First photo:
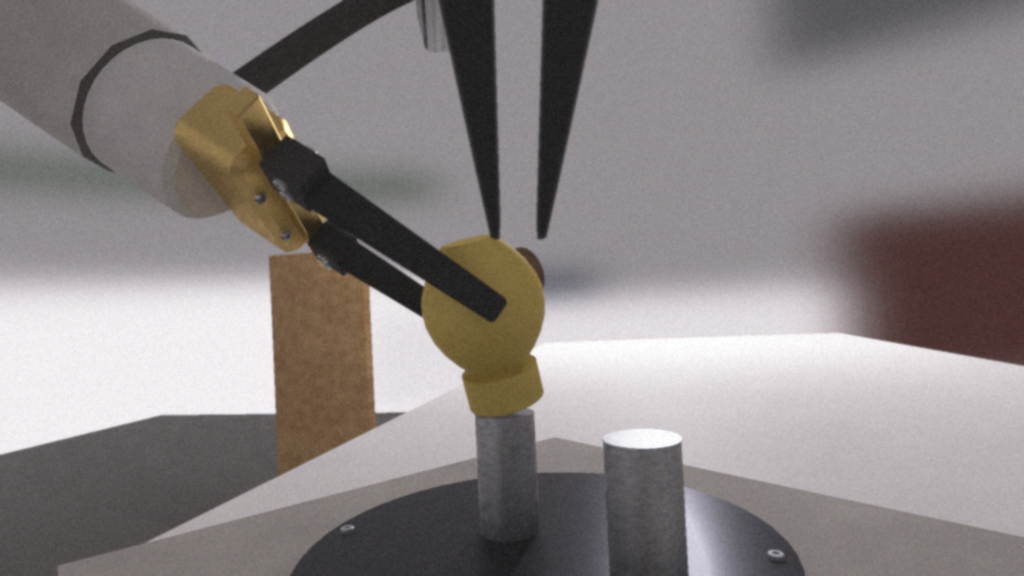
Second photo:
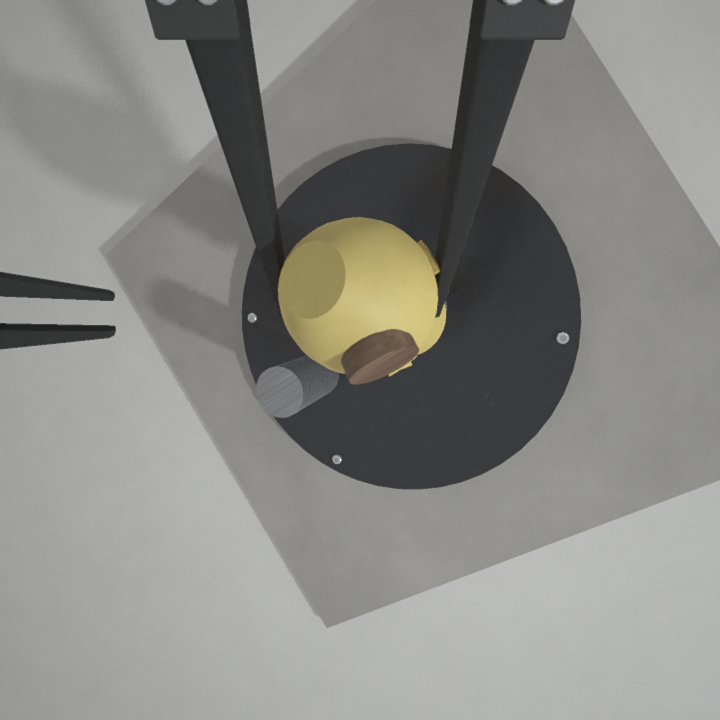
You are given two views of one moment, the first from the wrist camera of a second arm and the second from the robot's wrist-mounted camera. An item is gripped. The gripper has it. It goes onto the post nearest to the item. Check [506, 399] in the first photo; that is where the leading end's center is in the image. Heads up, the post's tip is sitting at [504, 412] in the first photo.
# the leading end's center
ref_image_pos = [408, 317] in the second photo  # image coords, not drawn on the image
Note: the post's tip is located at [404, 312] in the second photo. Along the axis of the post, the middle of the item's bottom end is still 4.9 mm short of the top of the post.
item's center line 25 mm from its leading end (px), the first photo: [492, 342]
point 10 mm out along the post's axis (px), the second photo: [399, 314]
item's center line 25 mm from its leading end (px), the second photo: [381, 306]
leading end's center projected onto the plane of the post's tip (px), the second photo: [410, 316]
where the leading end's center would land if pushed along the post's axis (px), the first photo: [507, 411]
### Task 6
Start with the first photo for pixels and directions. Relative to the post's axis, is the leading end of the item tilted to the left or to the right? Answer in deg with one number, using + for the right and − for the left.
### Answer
+10
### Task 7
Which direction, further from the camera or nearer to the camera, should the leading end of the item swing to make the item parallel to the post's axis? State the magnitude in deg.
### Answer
13 degrees nearer
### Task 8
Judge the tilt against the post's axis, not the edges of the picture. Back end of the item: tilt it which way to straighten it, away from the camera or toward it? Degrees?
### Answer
Away from the camera, 13°
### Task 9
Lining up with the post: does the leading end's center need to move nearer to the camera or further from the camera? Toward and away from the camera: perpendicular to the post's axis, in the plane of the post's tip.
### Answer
nearer
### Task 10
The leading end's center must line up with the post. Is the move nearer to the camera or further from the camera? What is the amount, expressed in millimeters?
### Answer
2.8 mm nearer
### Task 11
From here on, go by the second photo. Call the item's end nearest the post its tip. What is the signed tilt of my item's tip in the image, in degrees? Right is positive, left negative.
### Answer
11°
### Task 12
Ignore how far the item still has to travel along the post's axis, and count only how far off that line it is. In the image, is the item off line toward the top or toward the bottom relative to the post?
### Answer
Toward the bottom
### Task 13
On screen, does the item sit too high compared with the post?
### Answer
No
